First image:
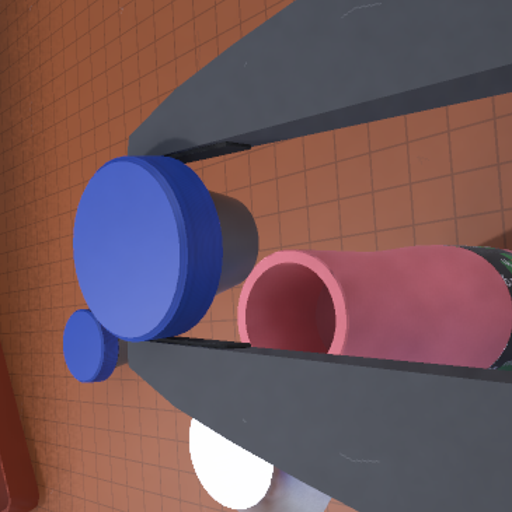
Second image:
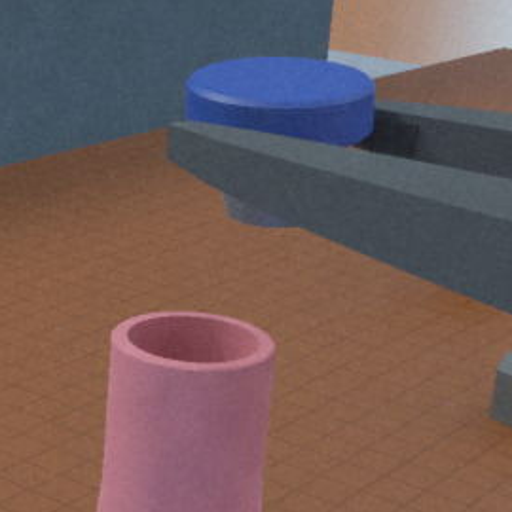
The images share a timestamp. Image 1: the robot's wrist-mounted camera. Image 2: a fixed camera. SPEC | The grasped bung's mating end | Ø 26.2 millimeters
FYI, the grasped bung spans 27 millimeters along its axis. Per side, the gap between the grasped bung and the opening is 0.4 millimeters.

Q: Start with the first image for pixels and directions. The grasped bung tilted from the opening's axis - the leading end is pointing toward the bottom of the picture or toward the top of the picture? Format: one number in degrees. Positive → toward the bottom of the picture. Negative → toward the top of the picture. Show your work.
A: Leading end at (223, 242)
20 mm back along its center line: (150, 248)
If it were straight, that would be at (150, 239)
The difference has a component of 8.9 px toward the bottom of the picture
At about 4.95 px/mm, that's 8.9 / 4.95 = 1.8 mm
Its tail end leans asin(1.8 / 20) = 5° that way, so its leading end points toward the top of the picture
Final answer: -5
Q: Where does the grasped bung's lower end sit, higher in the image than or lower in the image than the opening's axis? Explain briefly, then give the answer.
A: Leading end at (223, 242), opening at (287, 318)
Gap along the axis ≈ 24.8 mm
Pushed straight in, it lands at (302, 245)
Its miss has a component of 73.6 px toward the top of the picture
Scale that way ≈ 4.23 px/mm
Offset = 73.6 / 4.23 = 17.4 mm
Final answer: higher
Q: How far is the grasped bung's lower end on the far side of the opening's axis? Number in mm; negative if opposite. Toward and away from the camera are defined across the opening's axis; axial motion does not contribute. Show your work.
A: The first image: leading end at (223, 242), opening at (287, 318)
The second image: leading end at (274, 211), opening at (193, 338)
Let g be the gap along the axis, d the offset away from the first image's camera, and s the offset downward in the first image
s ≈ -17.4 mm
In the first image it looks 12.1 mm out along the axis: 0.66 g + 0.75 d + 0.05 s = 12.1
In the second image it looks 27.0 mm out along the axis: 0.94 g + 0.22 d - 0.27 s = 27.0
Solving: g = 24.8 mm, d = -4.5 mm
Final answer: -4.5
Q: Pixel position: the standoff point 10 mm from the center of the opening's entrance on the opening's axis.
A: (257, 319)
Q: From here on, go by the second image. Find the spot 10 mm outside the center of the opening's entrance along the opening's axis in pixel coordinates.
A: (197, 291)
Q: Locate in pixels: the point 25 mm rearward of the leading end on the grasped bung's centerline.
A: (279, 90)
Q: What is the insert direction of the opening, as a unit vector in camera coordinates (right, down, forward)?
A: [-0.05, 0.94, 0.34]
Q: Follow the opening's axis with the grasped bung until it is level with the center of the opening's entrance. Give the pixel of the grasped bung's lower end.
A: (263, 326)
